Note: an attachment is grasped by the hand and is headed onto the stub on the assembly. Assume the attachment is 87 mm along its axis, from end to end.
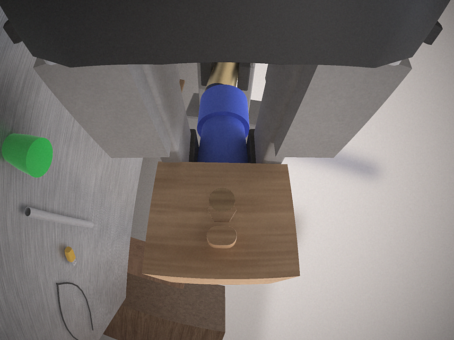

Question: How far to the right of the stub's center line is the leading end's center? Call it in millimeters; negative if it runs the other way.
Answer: 3.6
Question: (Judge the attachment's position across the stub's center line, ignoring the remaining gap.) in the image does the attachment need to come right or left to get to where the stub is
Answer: left
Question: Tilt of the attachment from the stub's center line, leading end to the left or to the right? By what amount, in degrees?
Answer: Left, 9°
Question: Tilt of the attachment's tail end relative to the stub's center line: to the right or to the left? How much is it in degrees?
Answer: Right, 9°
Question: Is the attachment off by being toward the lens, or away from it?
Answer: Away from the lens, 1.7 mm.
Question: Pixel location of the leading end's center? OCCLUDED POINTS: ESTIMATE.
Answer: (223, 102)
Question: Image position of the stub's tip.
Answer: (218, 94)
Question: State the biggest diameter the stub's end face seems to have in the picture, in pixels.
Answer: 30 px
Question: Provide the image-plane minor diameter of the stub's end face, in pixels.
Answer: 22 px
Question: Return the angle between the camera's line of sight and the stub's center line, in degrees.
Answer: 41°
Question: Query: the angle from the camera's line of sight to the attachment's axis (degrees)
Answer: 42°
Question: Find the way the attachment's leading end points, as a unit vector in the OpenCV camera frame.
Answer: [0.01, -0.86, 0.52]
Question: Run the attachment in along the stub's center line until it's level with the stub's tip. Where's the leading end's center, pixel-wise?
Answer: (224, 98)
